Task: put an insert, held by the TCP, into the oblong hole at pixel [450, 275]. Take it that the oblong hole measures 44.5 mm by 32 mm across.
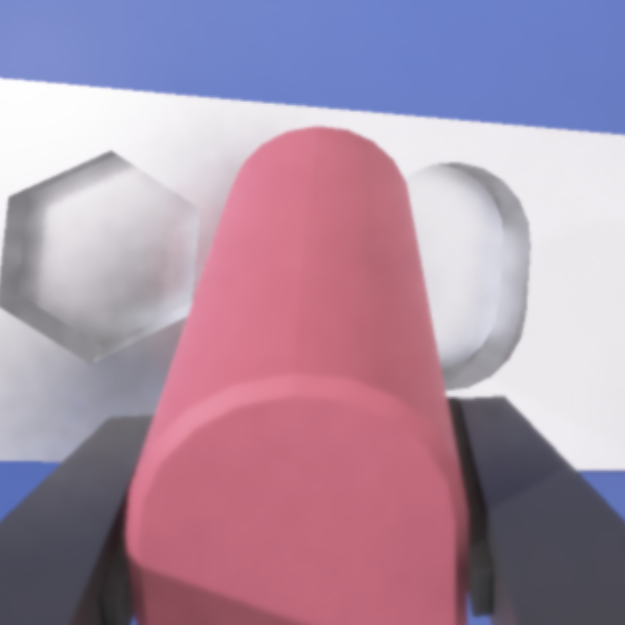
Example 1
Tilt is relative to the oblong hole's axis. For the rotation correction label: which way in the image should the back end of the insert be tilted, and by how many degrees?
Right, 7°

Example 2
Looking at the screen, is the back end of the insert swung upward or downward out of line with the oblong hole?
downward

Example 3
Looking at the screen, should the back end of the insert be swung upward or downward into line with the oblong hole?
upward

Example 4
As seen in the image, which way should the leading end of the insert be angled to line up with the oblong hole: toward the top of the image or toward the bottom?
bottom

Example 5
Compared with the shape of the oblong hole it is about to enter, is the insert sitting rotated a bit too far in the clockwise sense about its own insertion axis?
No

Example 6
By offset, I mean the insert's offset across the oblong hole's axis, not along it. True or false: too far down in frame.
False

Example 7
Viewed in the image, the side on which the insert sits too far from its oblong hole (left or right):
Left
